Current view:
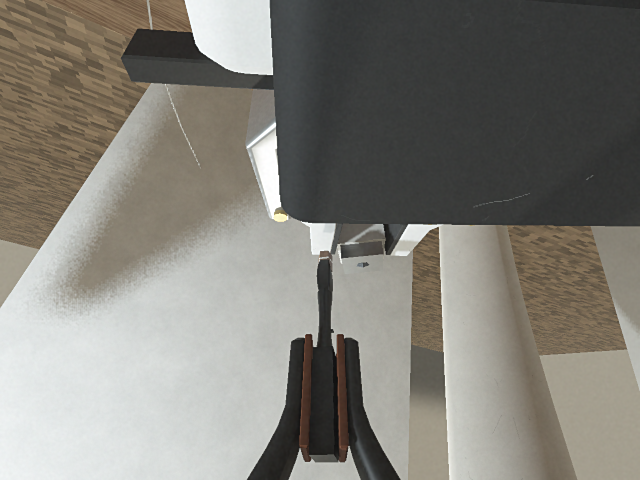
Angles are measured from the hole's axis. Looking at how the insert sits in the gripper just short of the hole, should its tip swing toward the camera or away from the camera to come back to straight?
Its tip should swing 18° toward the camera.
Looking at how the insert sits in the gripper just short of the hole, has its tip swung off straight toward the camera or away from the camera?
Its tip has swung 18° away from the camera.
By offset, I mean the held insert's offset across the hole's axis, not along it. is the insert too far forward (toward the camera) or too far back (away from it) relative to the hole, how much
too far forward, 16.8 mm
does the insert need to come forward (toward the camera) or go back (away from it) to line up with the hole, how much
back, 16.8 mm
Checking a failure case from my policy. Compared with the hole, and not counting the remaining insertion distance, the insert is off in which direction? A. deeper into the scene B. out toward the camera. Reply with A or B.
B
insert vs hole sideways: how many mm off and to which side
14.9 mm, left
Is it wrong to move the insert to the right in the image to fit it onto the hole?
No
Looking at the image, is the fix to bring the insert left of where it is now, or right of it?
The fix is to bring it right.
